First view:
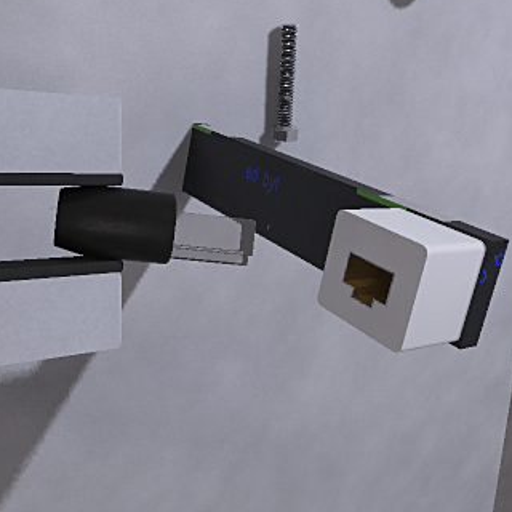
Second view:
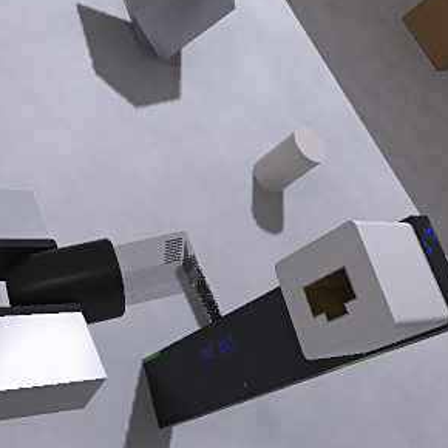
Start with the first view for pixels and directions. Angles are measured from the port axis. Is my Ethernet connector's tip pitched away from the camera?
No.
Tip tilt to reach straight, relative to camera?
25° away from the camera.
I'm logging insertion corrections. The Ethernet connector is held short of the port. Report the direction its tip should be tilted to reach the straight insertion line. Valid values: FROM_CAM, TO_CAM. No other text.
FROM_CAM
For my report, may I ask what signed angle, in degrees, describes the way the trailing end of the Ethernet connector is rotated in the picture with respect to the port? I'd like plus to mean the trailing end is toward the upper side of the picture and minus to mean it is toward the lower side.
+10°
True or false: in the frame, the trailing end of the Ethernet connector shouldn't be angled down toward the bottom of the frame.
False
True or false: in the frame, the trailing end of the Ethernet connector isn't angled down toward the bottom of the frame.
True
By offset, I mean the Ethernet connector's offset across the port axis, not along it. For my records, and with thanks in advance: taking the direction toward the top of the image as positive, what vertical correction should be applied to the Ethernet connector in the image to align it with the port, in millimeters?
-10 mm
